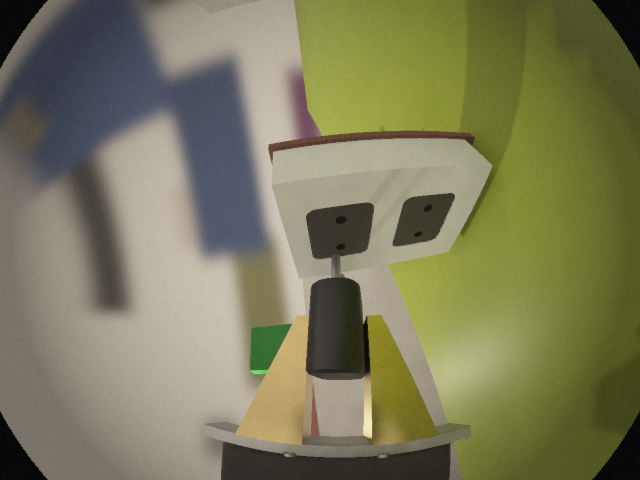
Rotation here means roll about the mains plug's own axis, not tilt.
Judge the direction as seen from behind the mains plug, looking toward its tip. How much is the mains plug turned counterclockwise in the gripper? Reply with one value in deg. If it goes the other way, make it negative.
8
